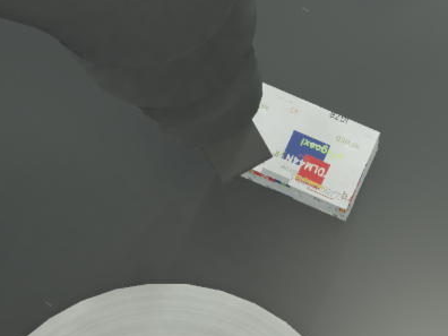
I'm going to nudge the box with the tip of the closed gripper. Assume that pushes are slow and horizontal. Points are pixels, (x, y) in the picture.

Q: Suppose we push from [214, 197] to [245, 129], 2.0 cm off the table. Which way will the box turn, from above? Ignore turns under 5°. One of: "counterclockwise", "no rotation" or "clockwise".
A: clockwise
